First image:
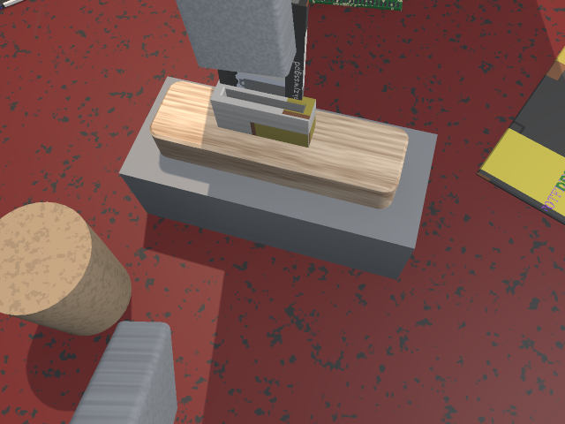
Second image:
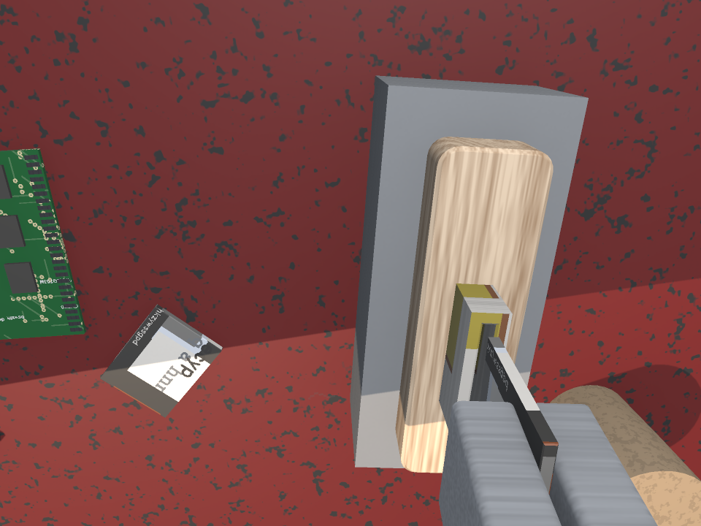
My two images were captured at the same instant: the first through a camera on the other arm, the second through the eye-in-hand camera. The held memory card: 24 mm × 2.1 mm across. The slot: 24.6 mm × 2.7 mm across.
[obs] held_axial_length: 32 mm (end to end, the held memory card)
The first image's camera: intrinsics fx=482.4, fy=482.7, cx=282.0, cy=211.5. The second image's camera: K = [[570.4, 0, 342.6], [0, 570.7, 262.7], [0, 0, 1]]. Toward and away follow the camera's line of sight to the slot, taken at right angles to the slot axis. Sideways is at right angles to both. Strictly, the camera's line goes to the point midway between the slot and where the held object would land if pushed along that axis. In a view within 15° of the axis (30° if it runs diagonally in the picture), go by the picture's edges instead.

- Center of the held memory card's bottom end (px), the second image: (486, 392)
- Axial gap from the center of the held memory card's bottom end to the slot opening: 4.4 mm
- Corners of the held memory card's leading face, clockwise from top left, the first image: (222, 78), (303, 95), (301, 101), (220, 83)
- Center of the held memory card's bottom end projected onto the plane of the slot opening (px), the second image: (480, 379)
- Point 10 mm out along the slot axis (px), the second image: (494, 409)
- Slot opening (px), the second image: (480, 379)
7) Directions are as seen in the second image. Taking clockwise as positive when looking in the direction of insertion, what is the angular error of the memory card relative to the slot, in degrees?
-2°
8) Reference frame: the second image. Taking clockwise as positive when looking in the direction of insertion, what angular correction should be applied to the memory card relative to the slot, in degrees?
2°
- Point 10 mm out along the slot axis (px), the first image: (259, 76)
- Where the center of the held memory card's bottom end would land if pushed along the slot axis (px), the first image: (262, 99)
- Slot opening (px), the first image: (262, 99)
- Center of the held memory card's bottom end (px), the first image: (261, 89)
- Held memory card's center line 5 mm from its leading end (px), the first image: (260, 77)
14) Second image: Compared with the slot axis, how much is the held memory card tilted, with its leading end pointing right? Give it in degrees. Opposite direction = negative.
1
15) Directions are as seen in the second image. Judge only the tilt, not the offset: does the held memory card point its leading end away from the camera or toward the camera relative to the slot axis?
Away
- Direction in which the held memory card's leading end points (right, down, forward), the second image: [0.00, -0.33, 0.94]
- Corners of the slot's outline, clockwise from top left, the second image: (483, 325), (496, 325), (477, 429), (465, 429)
